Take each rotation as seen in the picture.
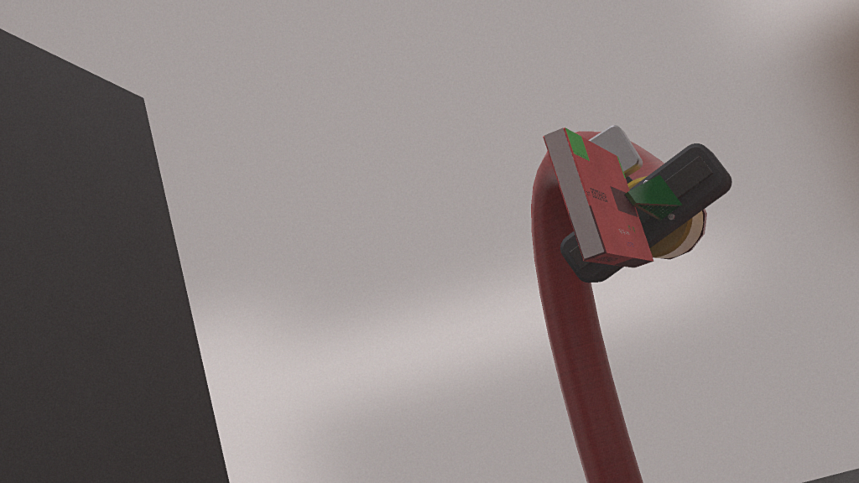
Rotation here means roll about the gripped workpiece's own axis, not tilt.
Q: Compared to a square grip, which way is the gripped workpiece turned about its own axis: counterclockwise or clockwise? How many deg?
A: 17° clockwise
